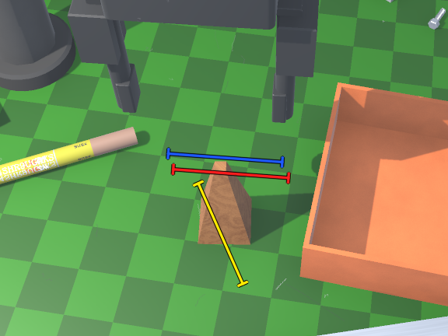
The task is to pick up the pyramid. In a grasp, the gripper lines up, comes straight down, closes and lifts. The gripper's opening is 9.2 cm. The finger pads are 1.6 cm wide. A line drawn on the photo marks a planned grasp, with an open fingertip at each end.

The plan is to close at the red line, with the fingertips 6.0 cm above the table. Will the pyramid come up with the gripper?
Yes.
